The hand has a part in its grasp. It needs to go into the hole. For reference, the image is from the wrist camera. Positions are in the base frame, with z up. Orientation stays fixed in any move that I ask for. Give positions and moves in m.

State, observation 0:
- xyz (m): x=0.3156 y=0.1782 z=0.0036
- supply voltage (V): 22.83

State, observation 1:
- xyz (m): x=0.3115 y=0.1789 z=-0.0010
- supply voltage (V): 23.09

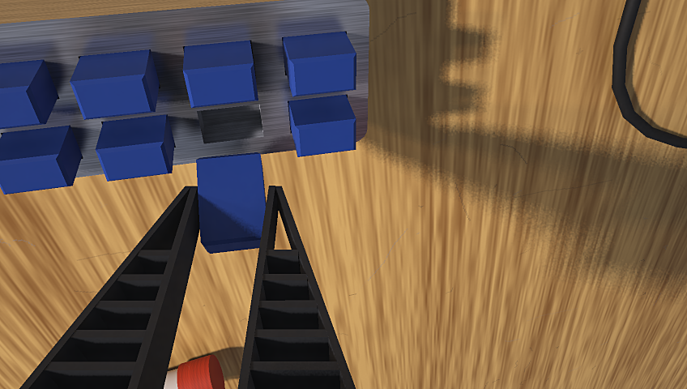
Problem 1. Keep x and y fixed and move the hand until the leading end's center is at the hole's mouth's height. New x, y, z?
x=0.3115 y=0.1789 z=-0.0135

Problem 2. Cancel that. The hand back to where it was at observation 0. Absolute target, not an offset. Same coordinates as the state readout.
x=0.3156 y=0.1782 z=0.0036
